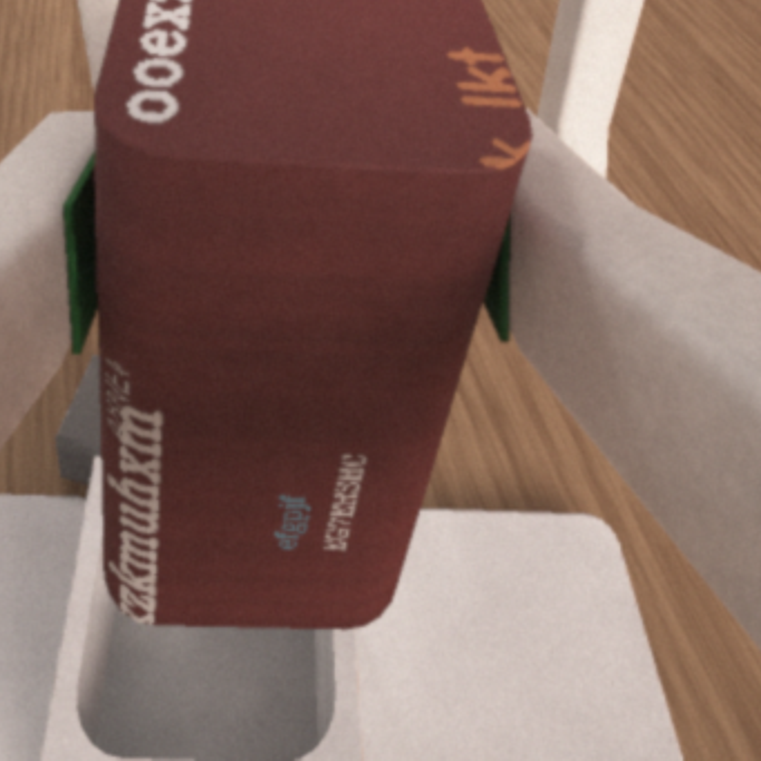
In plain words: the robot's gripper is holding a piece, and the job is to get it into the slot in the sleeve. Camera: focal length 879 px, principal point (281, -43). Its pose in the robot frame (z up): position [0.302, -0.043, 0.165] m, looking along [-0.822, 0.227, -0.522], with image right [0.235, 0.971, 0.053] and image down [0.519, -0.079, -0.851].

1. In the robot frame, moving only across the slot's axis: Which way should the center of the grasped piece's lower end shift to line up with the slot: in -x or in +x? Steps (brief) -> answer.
Move right ≈ -4.9 mm, along [0.24, 0.97, 0.00]
Move away from the camera ≈ 0.2 mm, along [-0.97, 0.24, 0.00]
x: -4.9 × 0.24 + 0.2 × -0.97 = -1.4 mm
Answer: -x
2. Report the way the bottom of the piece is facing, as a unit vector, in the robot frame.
[0.02, -0.04, -1.00]
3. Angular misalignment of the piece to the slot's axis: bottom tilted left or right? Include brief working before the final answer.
Bottom at (253, 471)
50 mm back along its center line: (288, 189)
If it were straight, that would be at (271, 201)
The difference has a component of 17.8 px right
At about 9.83 px/mm, that's 17.8 / 9.83 = 1.8 mm
Its top leans asin(1.8 / 50) = 2° that way, so its bottom points left
Answer: Left
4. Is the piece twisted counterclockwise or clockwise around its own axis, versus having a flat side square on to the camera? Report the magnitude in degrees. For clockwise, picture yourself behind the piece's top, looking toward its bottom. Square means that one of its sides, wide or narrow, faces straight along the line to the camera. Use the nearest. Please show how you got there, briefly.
Across its bottom, its midline runs from (116, 467) to (387, 475)
Square to the camera, that would run from (119, 451) to (388, 492)
So it's rolled about 7° counterclockwise
Answer: Counterclockwise, 7°
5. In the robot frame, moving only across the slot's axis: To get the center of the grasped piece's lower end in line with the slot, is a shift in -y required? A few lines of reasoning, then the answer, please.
Move right ≈ -4.9 mm, along [0.24, 0.97, 0.00]
Move away from the camera ≈ 0.2 mm, along [-0.97, 0.24, 0.00]
y: -4.9 × 0.97 + 0.2 × 0.24 = -4.7 mm
Answer: Yes
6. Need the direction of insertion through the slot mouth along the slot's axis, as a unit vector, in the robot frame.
[0.00, 0.00, -1.00]
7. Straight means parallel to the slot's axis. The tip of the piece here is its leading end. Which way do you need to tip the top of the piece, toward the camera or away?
toward
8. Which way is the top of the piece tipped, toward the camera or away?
away
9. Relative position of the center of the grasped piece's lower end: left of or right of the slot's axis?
Right
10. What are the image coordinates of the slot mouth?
(212, 603)
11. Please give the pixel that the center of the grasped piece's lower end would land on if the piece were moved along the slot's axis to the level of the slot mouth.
(244, 606)
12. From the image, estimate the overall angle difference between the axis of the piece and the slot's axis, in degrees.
3°
